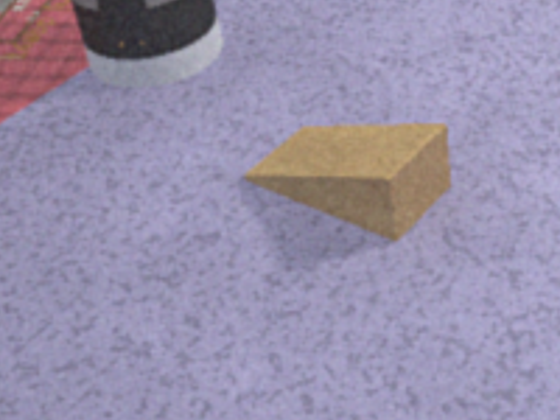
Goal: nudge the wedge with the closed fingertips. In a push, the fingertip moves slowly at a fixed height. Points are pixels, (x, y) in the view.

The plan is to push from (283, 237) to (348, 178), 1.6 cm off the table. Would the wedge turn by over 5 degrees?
No.
